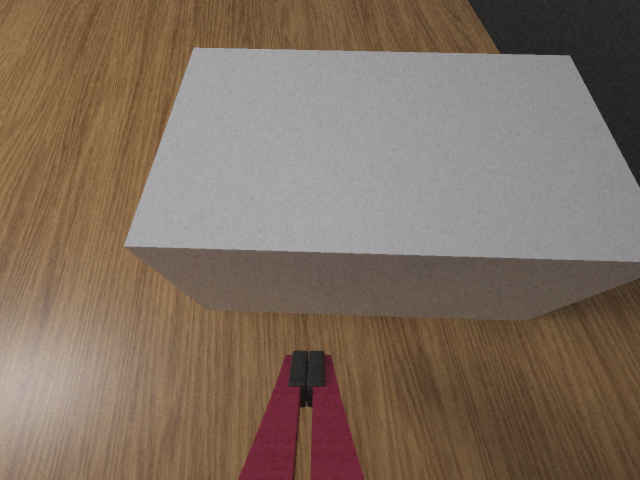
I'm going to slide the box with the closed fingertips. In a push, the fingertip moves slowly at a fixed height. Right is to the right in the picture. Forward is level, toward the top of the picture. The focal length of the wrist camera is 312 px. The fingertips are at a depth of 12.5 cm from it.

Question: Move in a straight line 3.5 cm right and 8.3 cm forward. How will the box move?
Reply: It slides along with almost no turn.

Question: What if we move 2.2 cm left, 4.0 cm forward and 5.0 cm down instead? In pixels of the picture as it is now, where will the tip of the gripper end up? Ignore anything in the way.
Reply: (275, 297)

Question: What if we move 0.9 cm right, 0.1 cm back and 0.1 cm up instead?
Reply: (329, 362)

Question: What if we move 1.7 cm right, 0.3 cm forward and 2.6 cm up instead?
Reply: (356, 343)
